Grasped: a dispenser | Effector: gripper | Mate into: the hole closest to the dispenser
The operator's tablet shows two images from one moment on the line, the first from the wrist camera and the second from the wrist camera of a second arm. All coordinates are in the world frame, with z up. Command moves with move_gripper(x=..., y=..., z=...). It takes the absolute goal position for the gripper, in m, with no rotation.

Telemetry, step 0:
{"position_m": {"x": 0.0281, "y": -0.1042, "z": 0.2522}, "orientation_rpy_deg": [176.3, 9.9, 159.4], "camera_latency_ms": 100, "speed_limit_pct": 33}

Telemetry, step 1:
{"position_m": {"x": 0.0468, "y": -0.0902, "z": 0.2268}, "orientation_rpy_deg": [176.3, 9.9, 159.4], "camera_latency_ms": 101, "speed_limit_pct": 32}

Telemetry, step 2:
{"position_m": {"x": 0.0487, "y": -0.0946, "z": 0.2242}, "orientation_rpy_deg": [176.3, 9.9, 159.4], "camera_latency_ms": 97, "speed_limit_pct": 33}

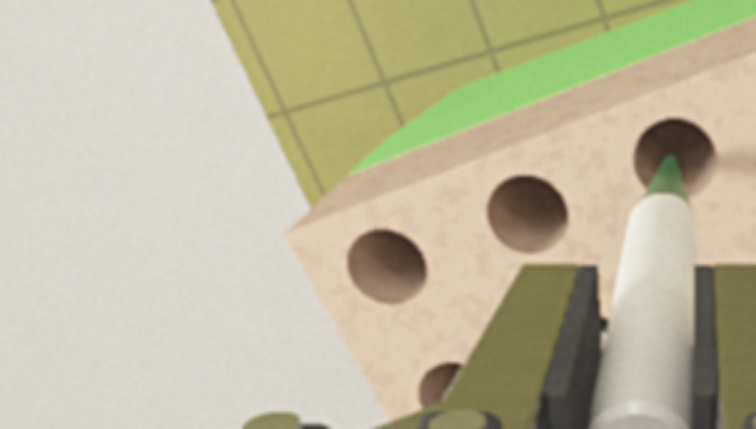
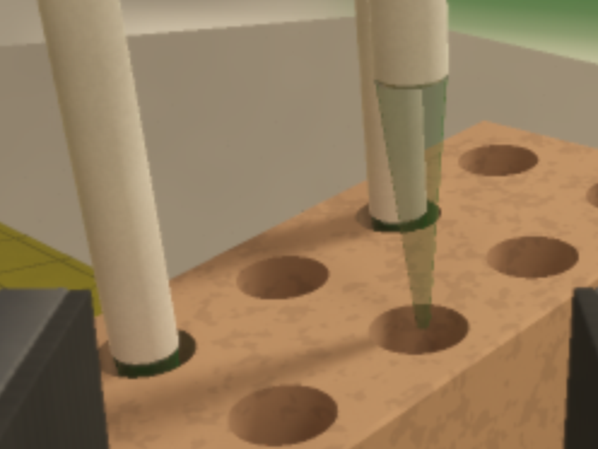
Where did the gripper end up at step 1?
{"x": 0.0468, "y": -0.0902, "z": 0.2268}
